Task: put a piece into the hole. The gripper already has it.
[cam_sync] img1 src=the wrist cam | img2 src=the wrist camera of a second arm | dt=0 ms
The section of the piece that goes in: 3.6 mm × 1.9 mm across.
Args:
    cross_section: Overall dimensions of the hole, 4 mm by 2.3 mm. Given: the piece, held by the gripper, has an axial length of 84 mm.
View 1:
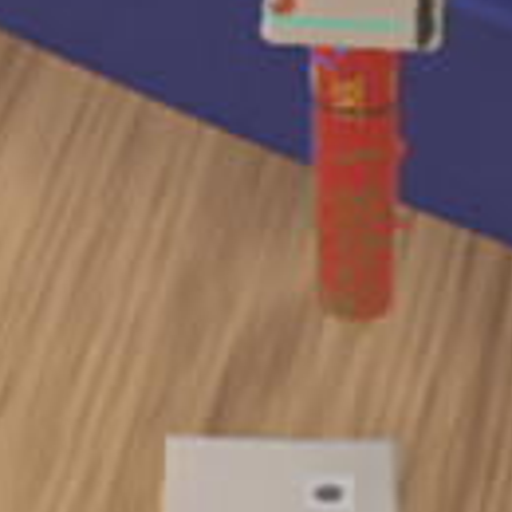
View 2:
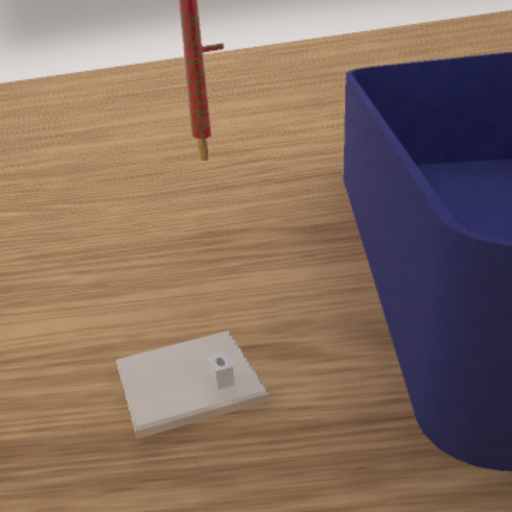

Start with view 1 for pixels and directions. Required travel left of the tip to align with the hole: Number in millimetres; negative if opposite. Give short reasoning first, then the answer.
Tip at (354, 323), hole at (328, 493)
Gap along the axis ≈ 56.8 mm
Pushed straight in, it lands at (354, 491)
Its miss has a component of 25.9 px right
Scale that way ≈ 8.09 px/mm
Offset = 25.9 / 8.09 = 3.2 mm
Answer: 3.2
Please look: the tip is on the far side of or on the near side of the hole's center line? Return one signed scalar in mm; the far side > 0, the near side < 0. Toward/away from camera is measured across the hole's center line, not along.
0.1
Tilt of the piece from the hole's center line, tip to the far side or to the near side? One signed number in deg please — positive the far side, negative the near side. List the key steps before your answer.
If it were straight, the piece would be seen about 23° from end-on
It's seen about 23° from end-on
Its back end leans 23 - 23 = 0°
Answer: 0
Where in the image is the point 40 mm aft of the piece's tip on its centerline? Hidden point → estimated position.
(354, 84)
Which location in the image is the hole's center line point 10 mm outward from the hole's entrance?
(327, 471)
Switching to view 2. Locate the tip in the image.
(203, 158)
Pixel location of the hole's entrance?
(220, 361)
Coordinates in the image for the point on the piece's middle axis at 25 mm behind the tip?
(191, 32)
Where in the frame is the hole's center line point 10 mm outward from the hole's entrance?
(217, 331)
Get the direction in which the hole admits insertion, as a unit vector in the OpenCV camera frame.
[0.13, 0.88, 0.45]
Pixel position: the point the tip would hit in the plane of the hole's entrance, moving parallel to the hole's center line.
(225, 368)
